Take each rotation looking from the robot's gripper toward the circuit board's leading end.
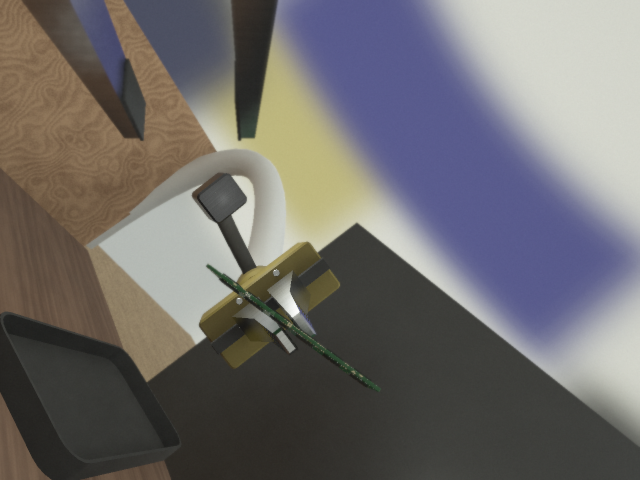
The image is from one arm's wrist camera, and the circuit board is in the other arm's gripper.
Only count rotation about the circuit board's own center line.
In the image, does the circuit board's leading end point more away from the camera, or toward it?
toward
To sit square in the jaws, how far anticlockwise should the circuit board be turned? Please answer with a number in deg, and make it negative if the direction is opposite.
17
